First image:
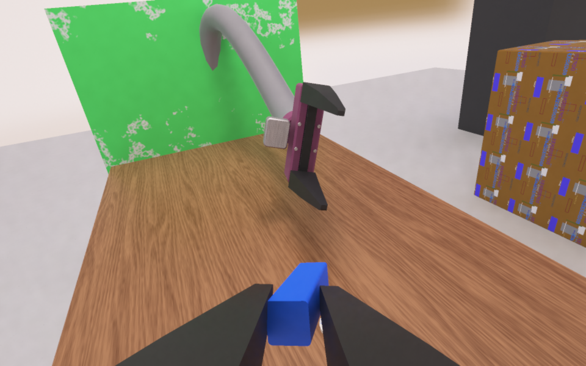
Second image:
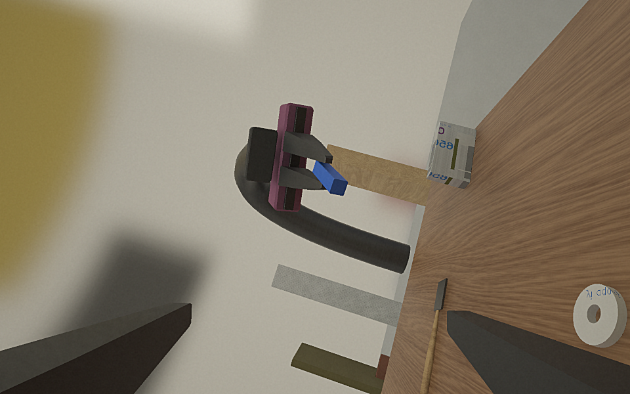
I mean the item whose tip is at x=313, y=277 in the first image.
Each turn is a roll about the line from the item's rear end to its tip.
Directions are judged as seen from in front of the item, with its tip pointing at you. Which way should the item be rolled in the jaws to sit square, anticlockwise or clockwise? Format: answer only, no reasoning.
Anticlockwise
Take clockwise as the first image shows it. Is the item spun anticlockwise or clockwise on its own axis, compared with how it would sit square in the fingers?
Anticlockwise
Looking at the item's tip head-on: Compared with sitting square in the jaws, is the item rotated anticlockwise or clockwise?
Clockwise
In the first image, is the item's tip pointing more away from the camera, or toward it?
Away
